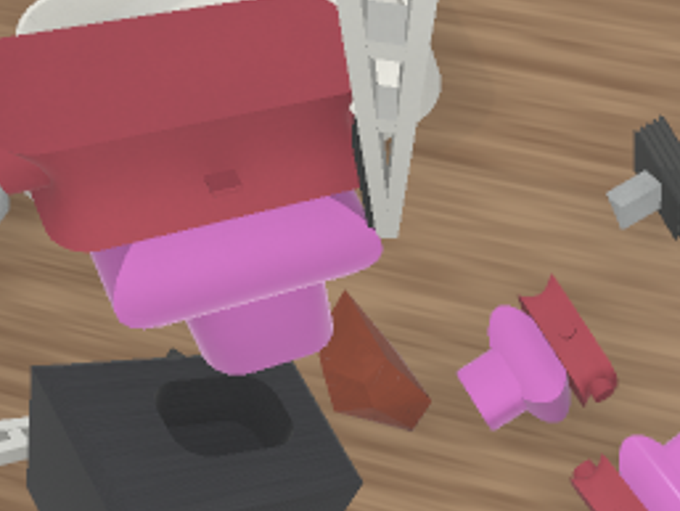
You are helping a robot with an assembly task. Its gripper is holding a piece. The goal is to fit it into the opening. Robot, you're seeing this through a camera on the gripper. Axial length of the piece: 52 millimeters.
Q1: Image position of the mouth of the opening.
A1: (227, 414)
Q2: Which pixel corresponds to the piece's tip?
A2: (264, 329)
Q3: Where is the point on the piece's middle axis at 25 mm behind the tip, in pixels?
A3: (231, 229)
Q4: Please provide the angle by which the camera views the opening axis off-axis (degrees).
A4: 40.9°
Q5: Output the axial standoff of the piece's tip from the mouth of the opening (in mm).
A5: 20 mm
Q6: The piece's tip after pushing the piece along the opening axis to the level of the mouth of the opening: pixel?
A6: (240, 393)
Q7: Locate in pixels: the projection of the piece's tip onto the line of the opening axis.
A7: (250, 350)
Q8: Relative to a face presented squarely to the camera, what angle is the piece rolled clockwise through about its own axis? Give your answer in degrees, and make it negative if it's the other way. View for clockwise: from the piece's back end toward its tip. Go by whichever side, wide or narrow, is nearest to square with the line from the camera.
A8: -5.7
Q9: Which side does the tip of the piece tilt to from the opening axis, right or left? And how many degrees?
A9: Right, 23.2°
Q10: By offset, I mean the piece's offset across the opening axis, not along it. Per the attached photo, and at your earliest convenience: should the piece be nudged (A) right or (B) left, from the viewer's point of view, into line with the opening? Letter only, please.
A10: B
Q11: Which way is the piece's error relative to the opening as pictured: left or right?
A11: Right
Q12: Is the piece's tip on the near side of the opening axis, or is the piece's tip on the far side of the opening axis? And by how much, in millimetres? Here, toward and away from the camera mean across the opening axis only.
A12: Far side, 7 mm
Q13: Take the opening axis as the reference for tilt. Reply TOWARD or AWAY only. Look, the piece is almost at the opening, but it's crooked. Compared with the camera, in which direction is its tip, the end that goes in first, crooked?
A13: AWAY
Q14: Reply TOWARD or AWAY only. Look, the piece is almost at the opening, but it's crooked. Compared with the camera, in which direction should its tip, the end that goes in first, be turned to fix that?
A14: TOWARD
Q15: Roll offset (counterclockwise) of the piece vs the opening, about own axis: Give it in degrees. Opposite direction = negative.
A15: -5.9
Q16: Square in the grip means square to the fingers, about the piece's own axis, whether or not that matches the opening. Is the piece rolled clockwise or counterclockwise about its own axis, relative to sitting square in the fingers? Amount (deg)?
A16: Counterclockwise, 26.1°
